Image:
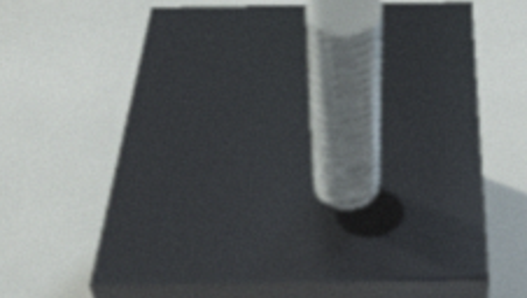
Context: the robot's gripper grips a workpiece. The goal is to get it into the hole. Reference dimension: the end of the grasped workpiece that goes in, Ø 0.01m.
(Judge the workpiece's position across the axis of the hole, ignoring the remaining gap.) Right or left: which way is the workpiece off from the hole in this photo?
It's off to the left.

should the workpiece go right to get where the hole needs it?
yes

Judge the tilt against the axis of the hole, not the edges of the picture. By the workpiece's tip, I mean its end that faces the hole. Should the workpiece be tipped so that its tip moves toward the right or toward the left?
Its tip should move toward the right.

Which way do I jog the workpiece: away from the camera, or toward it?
toward
